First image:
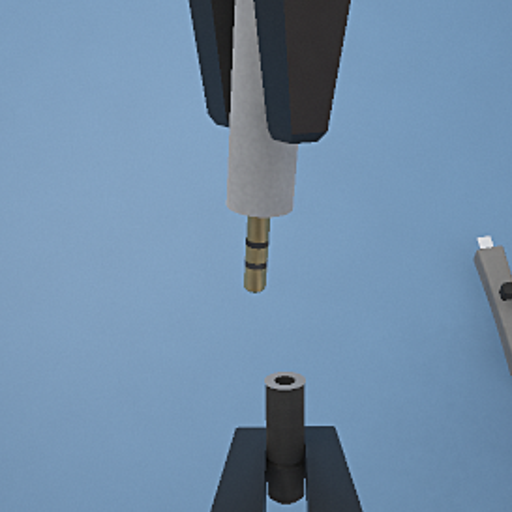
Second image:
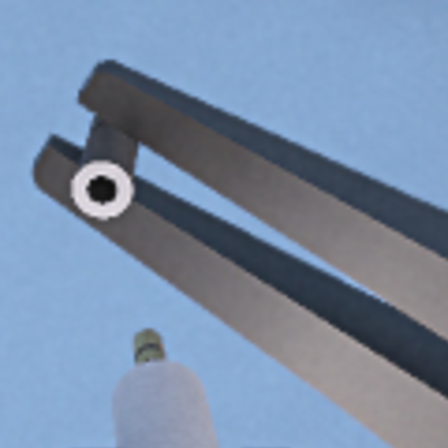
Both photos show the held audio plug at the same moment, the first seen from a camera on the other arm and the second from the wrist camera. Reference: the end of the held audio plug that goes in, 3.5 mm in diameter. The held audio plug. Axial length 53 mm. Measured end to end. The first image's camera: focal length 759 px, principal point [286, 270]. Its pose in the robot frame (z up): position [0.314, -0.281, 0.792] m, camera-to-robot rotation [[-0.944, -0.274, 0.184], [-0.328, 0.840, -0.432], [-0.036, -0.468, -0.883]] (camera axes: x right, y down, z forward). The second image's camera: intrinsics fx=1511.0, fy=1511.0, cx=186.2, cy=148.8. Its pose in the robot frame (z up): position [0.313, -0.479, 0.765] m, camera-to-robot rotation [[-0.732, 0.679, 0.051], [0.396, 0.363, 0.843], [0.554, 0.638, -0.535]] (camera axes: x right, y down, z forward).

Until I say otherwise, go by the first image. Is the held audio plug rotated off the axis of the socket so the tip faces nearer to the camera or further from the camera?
further
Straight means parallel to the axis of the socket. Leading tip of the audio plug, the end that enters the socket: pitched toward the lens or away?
Away
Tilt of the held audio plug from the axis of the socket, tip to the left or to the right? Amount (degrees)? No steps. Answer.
5° left
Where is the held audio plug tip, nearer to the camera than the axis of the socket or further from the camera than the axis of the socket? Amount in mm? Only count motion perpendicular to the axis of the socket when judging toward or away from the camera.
10.9 mm nearer
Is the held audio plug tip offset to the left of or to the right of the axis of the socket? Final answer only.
left
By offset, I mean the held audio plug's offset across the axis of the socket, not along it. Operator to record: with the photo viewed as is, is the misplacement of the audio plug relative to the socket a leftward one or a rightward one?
Leftward
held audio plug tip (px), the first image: [254, 289]
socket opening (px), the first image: [285, 380]
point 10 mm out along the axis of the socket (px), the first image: [284, 328]
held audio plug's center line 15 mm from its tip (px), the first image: [260, 199]
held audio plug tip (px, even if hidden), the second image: [147, 340]
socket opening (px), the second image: [102, 189]
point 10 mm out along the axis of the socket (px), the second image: [94, 221]
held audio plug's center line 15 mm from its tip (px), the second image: [159, 407]
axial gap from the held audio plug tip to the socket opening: 21.0 mm
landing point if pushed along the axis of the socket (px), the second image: [157, 262]
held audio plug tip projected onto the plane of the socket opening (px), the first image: [257, 409]
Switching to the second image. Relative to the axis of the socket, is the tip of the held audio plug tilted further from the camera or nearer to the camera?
further
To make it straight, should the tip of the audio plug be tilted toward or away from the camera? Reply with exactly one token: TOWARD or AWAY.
TOWARD
